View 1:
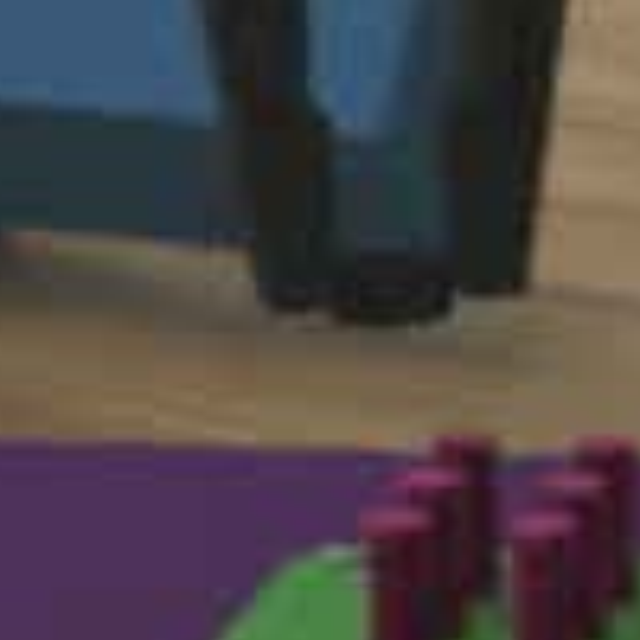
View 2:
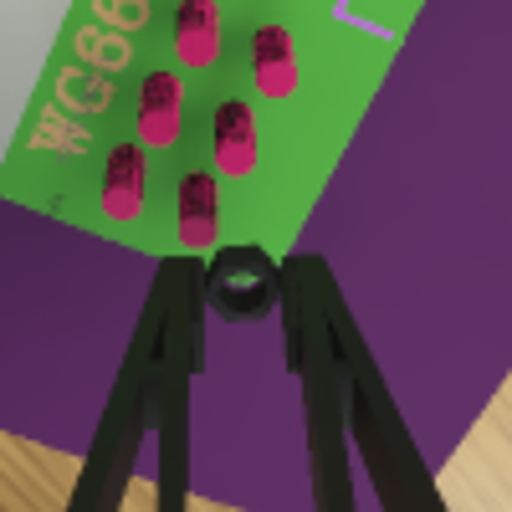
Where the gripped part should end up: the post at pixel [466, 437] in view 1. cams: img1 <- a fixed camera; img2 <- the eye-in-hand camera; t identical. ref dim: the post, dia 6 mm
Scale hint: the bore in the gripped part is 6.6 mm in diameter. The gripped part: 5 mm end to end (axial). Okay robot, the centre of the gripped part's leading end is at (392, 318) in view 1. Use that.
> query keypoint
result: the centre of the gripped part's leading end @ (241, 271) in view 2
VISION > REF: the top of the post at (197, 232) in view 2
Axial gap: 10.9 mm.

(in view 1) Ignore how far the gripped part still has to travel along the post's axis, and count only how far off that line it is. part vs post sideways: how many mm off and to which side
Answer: 6.0 mm, left
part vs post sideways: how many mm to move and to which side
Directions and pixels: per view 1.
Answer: 6.0 mm, right
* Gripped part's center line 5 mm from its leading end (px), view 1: (389, 260)
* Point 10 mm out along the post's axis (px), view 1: (462, 323)
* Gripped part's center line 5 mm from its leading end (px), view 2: (242, 293)
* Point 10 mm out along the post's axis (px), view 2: (197, 269)
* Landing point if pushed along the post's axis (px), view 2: (239, 231)
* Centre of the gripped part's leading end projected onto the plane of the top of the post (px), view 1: (396, 443)
